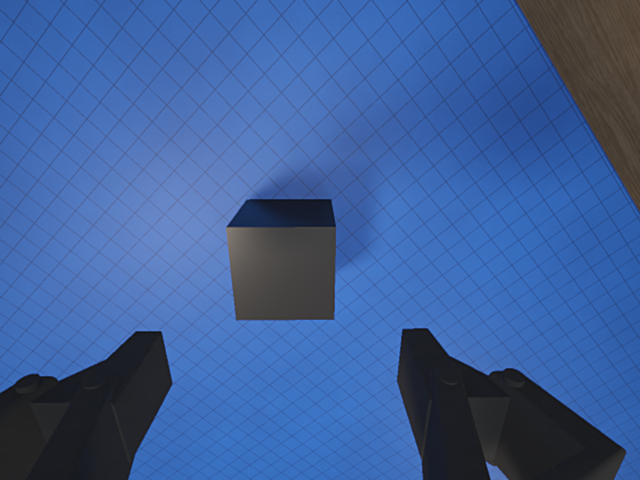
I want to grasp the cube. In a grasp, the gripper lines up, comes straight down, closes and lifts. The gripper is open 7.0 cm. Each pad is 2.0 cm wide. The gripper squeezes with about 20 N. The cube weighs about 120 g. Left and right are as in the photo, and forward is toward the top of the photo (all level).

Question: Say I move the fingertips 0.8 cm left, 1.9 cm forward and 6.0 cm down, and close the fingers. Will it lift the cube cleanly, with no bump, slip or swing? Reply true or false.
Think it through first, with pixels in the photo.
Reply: Open fingertips: [196, 231] and [354, 230]
Their height above the table: 5.7 cm
Way in: clear.
Between the pads: nothing. They close 0.6 cm short of it.
Answer: false

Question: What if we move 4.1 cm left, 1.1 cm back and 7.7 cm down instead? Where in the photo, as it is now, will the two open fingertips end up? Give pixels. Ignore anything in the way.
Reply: [152, 275] and [286, 273]

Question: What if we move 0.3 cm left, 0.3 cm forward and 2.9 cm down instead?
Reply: [189, 299] and [374, 297]

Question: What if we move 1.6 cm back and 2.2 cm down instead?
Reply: [197, 353] and [382, 351]

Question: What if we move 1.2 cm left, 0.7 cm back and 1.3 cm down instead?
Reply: [150, 350] and [353, 348]

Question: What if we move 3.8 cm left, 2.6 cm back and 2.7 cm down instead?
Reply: [110, 363] and [284, 361]

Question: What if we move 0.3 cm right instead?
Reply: [178, 358] and [410, 356]

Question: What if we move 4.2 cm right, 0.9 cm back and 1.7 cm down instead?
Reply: [307, 344] and [500, 342]

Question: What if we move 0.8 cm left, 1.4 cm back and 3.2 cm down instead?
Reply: [186, 331] and [359, 329]
